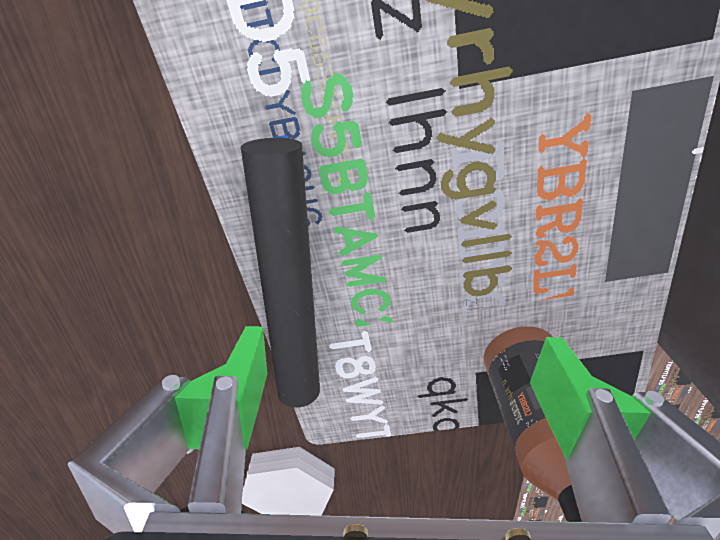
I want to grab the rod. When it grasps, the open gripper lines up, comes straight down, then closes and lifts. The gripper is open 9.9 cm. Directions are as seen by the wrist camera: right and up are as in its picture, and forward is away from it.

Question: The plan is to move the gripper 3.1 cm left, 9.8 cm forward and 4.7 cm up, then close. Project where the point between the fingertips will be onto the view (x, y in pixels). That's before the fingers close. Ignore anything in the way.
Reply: (334, 242)

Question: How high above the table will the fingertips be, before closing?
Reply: 1.5 cm

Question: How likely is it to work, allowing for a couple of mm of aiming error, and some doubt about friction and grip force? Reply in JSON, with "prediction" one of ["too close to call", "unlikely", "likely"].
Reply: {"prediction": "likely"}

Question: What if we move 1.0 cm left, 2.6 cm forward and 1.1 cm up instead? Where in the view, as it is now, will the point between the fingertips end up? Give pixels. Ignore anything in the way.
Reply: (373, 318)
